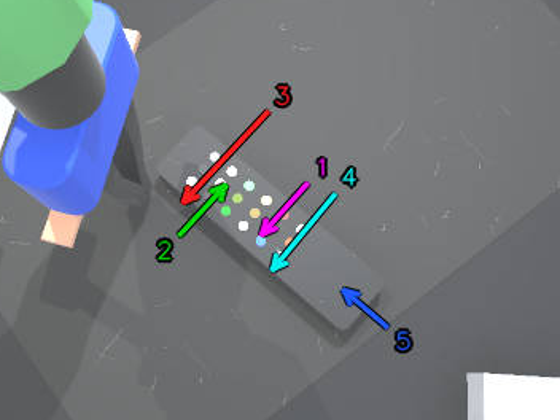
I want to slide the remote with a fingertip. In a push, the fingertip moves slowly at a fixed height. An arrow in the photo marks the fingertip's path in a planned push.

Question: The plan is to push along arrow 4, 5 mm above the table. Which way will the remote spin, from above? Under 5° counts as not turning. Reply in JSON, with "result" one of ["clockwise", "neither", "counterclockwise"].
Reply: {"result": "clockwise"}
